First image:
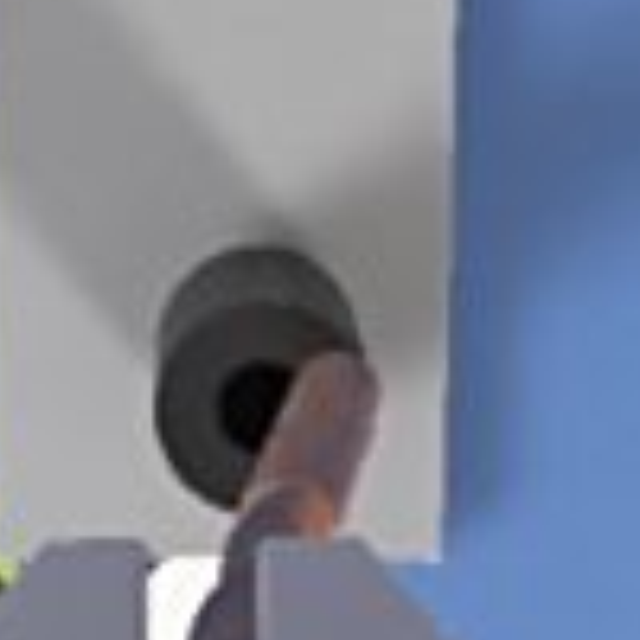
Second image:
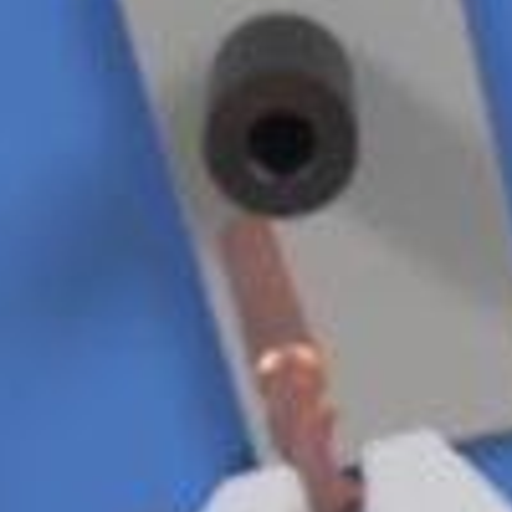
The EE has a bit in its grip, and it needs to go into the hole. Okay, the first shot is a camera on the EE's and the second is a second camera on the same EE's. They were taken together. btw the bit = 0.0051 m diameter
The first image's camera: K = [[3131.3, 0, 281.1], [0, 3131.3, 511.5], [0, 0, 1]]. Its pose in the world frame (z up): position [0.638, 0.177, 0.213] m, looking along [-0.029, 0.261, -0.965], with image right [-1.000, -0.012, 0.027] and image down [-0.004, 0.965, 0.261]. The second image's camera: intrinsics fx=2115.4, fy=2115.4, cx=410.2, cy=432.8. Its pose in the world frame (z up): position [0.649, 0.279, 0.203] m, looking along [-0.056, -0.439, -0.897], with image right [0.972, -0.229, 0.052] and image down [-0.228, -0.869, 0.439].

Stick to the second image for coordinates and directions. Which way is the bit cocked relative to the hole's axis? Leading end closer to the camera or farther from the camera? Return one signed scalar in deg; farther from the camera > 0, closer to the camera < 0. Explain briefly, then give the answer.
If it were straight, the bit would be seen about 21° from end-on
It's seen about 20° from end-on
Its tail end leans 21 - 20 = 1° closer to the camera, so its leading end points farther from the camera
So: +1

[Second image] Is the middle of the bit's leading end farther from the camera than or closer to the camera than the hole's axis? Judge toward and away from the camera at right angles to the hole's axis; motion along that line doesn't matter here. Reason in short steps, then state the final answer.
The second image: leading end at [246, 240], hole at [281, 146]
The first image: leading end at [338, 392], hole at [264, 411]
Let g be the gap along the axis, d the offset away from the second image's camera, and s the offset to the right in the second image
s ≈ -2.8 mm
In the second image it looks 7.9 mm out along the axis: 0.31 g + 0.95 d + 0.02 s = 7.9
In the first image it looks -0.7 mm out along the axis: 0.23 g - 0.9 d - 0.37 s = -0.7
Solving: g = 11.1 mm, d = 4.8 mm
So: Farther

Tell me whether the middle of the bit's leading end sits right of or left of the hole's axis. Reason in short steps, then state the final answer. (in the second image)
Leading end at [246, 240], hole at [281, 146]
Gap along the axis ≈ 11.1 mm
Pushed straight in, it lands at [248, 195]
Its miss has a component of 31.2 px left
Scale that way ≈ 11.3 px/mm
Offset = 31.2 / 11.3 = 2.8 mm
So: Left

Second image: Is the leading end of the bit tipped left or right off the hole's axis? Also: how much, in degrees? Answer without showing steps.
7° left
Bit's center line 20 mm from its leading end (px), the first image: [306, 476]
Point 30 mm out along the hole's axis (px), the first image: [277, 542]
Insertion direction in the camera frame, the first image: [-0.03, -0.26, 0.96]
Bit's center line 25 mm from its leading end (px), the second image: [281, 351]
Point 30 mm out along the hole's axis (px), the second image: [279, 272]
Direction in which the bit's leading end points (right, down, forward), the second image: [-0.17, -0.41, 0.90]
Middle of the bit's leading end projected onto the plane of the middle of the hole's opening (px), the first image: [330, 352]
